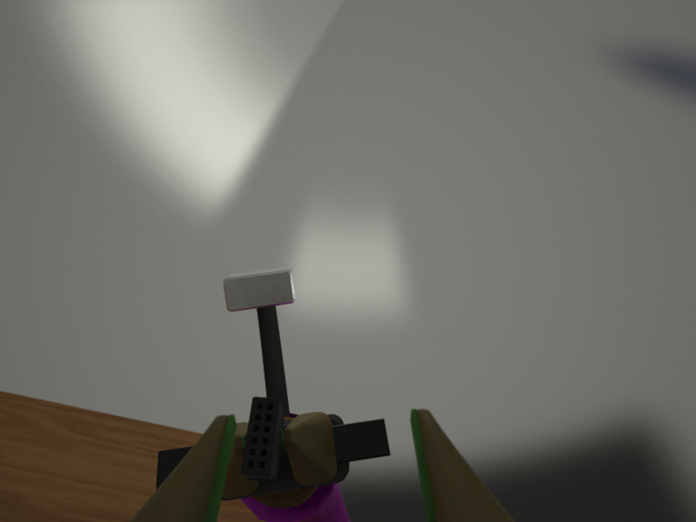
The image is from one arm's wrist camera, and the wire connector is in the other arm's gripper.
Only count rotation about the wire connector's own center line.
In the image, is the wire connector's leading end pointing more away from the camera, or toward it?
toward

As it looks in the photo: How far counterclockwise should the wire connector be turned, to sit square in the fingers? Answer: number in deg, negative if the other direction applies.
+11.5

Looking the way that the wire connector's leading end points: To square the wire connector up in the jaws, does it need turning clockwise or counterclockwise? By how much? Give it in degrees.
clockwise, 11.5°

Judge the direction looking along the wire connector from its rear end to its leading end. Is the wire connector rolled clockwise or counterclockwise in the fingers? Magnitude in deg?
counterclockwise, 11.5°
